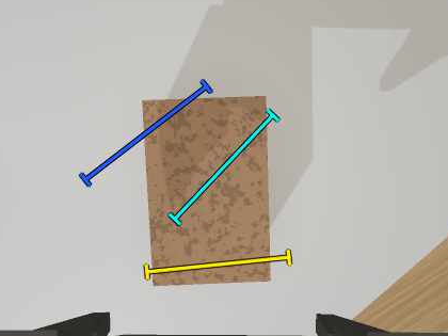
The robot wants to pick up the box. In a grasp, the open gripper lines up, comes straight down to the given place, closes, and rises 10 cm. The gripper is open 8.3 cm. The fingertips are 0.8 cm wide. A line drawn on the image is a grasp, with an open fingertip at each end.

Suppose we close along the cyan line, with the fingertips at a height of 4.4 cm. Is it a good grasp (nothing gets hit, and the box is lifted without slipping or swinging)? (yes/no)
no
